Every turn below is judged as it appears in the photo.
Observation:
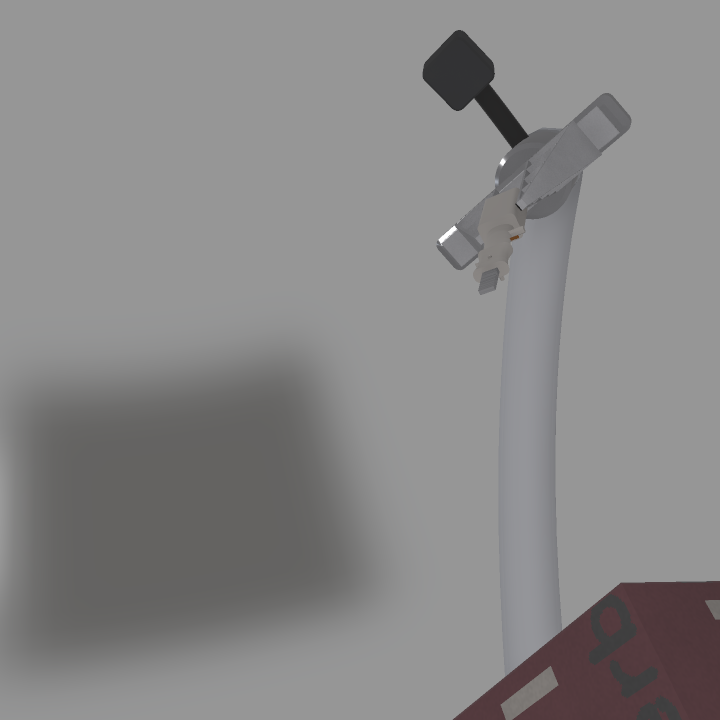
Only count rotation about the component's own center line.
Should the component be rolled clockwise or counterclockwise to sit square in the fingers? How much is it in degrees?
18° counterclockwise
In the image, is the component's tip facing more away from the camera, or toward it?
Toward
